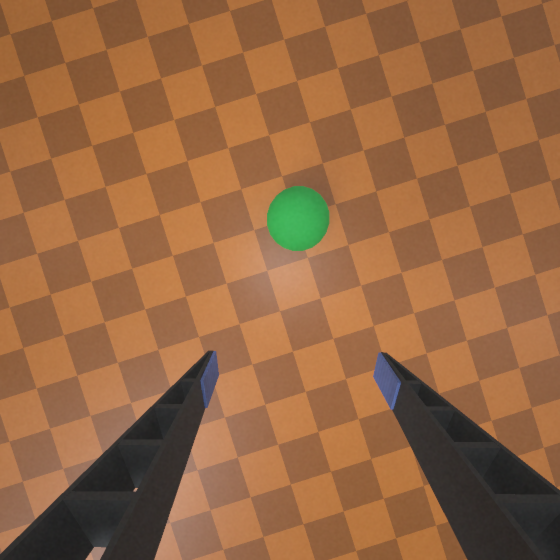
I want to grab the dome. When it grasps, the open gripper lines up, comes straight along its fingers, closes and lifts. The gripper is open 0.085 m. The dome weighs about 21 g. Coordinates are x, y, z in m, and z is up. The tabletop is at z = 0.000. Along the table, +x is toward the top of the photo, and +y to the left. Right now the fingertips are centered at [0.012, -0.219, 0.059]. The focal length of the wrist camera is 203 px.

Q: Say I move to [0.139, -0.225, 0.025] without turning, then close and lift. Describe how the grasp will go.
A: The fingers miss it, and close on air.

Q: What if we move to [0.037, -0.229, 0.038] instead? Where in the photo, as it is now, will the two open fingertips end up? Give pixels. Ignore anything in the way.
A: [242, 310] and [375, 312]

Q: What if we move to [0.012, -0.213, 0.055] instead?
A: [210, 360] and [362, 361]
